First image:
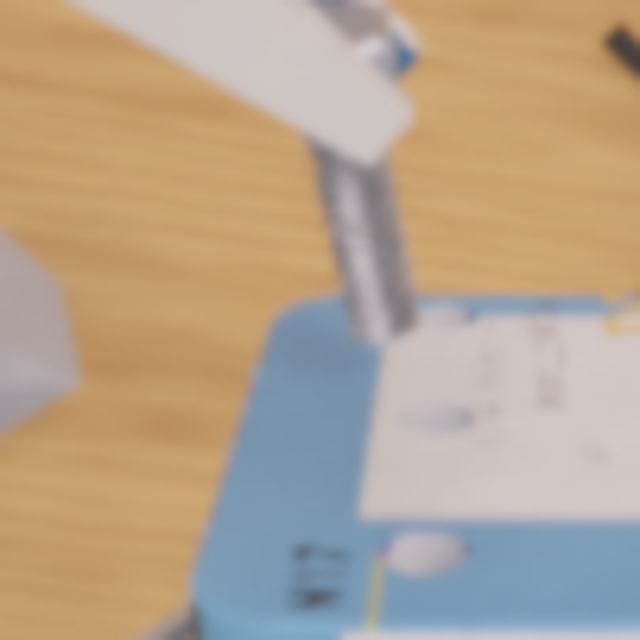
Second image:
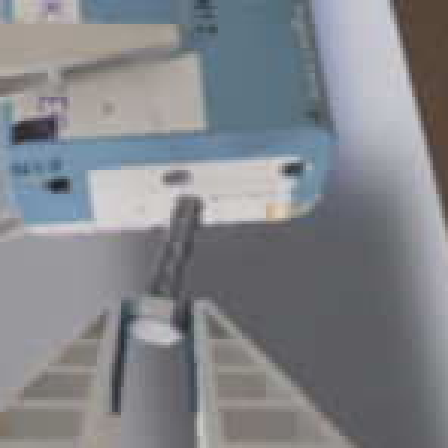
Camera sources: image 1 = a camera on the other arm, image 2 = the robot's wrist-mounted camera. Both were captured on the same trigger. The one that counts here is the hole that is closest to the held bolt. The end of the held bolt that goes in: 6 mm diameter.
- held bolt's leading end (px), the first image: (385, 323)
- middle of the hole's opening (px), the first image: (436, 418)
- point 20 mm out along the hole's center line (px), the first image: (433, 184)
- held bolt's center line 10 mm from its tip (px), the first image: (364, 224)
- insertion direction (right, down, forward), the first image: [0.00, 0.93, 0.36]
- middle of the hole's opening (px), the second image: (178, 177)
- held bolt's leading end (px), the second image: (189, 202)
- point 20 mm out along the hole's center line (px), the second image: (187, 271)
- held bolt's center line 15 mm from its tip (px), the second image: (170, 269)
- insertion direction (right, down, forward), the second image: [-0.07, -0.87, 0.49]
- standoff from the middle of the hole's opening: 8 mm
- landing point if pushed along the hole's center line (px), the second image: (185, 166)
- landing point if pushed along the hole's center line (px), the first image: (387, 411)
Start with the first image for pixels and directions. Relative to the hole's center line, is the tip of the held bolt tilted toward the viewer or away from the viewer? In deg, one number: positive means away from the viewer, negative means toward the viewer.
18
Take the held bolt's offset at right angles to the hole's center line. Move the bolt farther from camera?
No
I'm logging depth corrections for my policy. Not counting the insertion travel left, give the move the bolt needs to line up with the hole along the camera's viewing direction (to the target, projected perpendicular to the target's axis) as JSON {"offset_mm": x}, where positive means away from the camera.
{"offset_mm": -2}
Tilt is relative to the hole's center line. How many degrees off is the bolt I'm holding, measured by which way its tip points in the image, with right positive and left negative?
8°
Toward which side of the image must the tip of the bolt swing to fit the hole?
Left
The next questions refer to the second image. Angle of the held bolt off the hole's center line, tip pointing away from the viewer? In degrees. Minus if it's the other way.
9
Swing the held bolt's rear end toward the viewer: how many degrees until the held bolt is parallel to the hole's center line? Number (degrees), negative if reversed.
-9
